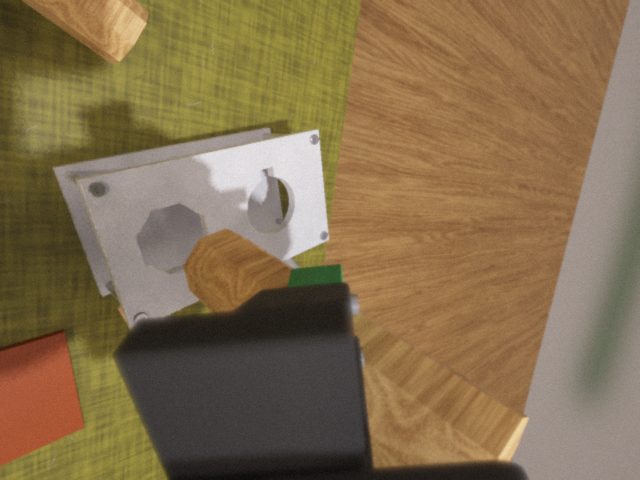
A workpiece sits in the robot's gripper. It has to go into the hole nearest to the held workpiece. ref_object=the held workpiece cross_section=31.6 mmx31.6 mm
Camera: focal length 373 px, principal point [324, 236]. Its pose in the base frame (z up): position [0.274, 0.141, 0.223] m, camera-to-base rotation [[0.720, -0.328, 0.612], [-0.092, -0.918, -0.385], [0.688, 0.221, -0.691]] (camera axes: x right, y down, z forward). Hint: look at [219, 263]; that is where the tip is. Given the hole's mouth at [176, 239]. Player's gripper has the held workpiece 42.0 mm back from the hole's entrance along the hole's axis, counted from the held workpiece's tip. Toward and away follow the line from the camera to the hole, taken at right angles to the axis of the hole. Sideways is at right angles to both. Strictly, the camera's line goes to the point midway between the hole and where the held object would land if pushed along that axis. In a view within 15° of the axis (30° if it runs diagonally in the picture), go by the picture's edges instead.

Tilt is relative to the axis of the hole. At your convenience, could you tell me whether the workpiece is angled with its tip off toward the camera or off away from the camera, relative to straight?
Toward
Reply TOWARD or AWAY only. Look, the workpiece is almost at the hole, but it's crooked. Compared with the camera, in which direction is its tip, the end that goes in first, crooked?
TOWARD
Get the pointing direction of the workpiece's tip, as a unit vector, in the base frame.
[0.00, 0.14, -0.99]
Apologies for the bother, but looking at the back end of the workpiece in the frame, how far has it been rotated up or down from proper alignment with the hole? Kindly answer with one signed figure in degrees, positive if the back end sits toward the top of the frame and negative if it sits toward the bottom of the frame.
-6°
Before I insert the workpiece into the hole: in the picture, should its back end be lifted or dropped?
Lifted
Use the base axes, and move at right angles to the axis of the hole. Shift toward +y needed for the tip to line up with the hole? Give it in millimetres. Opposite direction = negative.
+2.0
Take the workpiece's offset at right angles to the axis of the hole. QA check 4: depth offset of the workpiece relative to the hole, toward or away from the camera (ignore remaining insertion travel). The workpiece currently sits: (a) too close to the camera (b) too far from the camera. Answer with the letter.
b
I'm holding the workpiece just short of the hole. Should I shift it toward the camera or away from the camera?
I should shift it toward the camera.
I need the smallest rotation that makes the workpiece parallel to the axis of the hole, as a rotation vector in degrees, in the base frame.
[-8, 0, 0]
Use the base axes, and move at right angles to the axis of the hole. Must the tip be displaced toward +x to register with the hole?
no
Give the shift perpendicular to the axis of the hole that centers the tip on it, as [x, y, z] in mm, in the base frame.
[-1.6, 2.0, 0.0]
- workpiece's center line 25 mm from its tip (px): [250, 287]
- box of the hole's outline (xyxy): [138, 204, 209, 273]
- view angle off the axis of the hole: 27°
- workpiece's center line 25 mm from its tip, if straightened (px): [249, 280]
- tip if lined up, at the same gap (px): [214, 260]
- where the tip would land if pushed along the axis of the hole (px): [180, 242]
